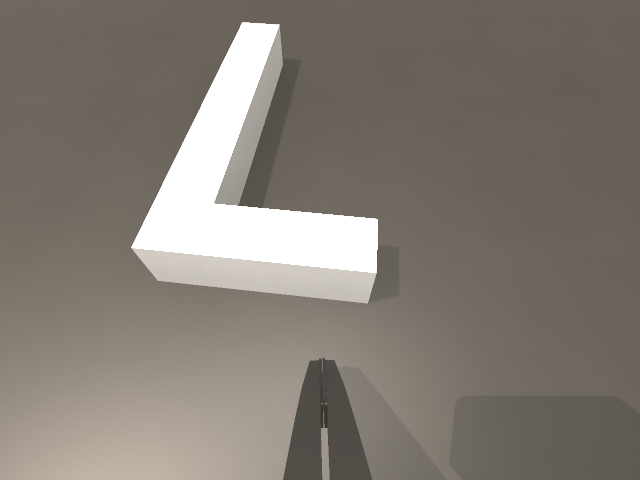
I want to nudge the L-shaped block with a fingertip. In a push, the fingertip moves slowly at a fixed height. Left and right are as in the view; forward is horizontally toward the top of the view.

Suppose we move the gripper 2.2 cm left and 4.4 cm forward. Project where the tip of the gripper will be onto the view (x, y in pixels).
[264, 249]

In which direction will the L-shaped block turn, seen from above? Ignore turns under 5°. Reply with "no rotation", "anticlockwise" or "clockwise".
no rotation
